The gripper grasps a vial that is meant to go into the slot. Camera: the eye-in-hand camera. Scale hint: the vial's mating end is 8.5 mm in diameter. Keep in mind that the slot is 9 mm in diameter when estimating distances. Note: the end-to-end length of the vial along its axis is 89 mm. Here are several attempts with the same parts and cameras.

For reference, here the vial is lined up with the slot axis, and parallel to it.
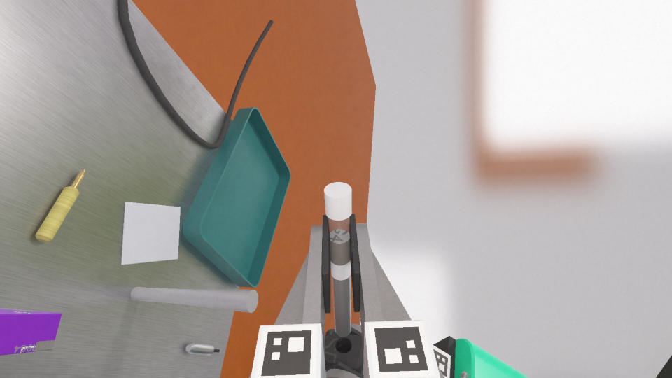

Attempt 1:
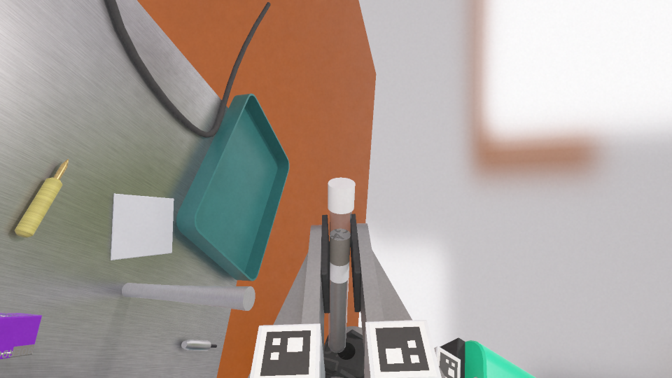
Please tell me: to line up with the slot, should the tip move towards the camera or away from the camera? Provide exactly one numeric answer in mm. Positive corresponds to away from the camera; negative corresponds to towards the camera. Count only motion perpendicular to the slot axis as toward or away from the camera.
-0.5
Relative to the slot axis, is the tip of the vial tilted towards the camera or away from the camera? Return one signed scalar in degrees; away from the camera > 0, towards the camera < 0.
-10
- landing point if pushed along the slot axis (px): (337, 350)

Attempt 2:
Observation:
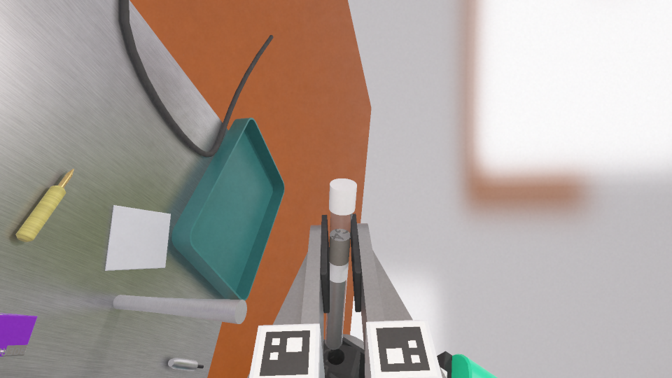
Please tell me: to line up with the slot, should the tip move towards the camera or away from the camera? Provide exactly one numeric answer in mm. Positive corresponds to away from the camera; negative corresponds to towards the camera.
-0.6
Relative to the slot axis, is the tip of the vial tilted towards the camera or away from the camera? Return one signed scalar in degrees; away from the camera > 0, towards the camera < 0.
-4
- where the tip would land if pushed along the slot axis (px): (333, 355)

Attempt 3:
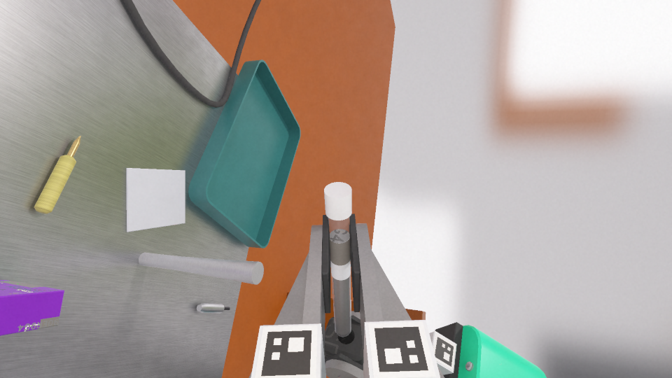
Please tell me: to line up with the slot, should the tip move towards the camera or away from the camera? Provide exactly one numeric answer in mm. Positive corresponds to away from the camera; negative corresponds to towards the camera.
-0.7
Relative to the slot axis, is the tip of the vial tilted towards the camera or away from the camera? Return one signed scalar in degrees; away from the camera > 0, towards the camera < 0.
-8
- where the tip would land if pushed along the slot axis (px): (343, 334)

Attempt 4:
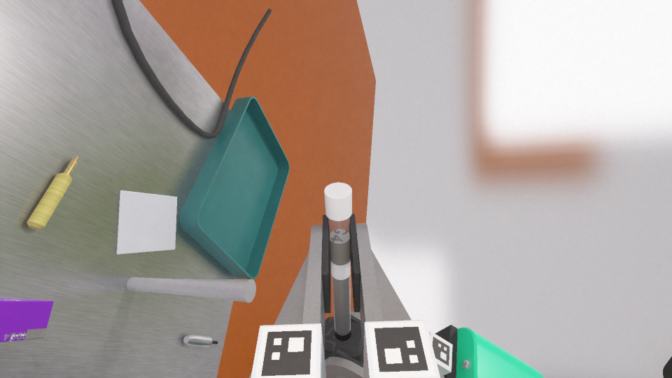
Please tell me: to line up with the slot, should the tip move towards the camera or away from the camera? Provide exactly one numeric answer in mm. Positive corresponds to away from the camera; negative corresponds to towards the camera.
0.0
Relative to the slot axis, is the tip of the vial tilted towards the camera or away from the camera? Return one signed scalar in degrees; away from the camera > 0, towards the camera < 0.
0
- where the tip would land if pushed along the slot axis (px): (342, 333)

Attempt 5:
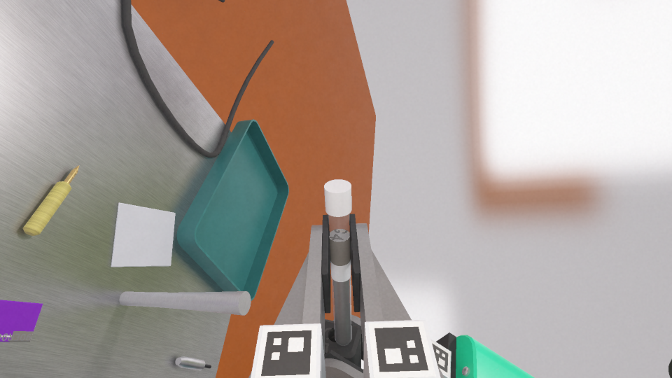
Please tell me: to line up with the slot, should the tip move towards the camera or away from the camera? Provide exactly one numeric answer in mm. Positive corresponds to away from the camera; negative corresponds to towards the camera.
2.9
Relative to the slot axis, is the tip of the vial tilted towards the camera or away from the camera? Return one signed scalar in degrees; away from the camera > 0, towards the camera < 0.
0
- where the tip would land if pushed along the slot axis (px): (343, 339)

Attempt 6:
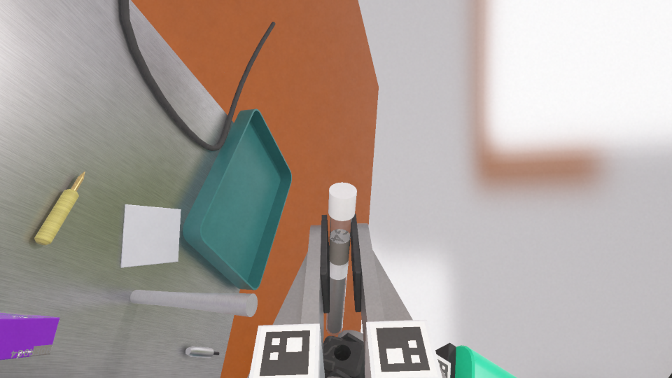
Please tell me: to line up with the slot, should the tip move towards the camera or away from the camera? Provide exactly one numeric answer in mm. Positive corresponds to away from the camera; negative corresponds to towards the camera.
-4.4
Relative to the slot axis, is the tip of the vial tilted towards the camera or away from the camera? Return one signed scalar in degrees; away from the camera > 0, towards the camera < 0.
1
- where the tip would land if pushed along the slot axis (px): (335, 345)
